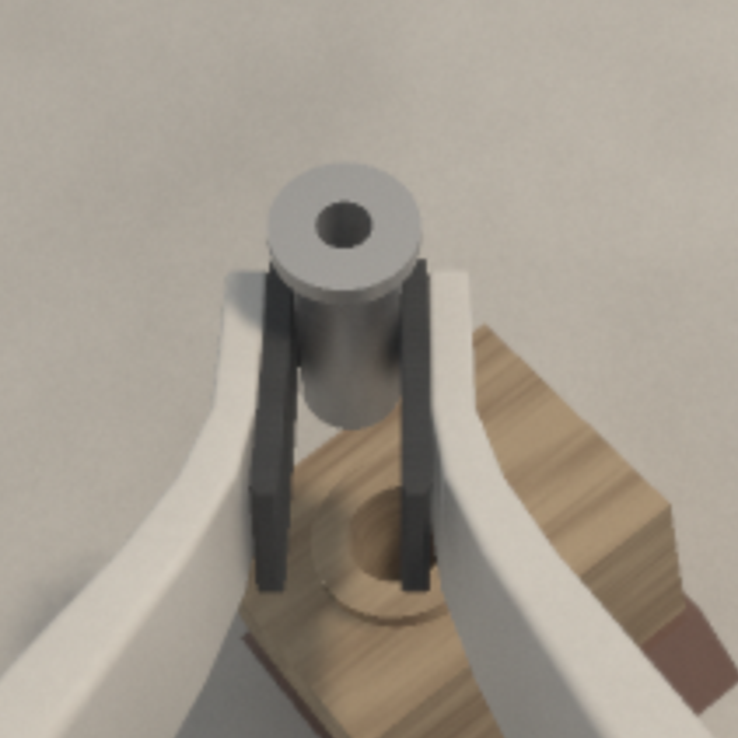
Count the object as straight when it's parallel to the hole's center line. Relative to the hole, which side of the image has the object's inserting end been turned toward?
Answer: Left
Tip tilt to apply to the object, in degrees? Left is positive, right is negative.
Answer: -9°
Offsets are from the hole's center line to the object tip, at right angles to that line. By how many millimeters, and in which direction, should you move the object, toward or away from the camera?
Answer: 3 mm toward the camera
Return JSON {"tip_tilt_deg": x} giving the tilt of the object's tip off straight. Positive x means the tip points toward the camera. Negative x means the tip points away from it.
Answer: {"tip_tilt_deg": -6}
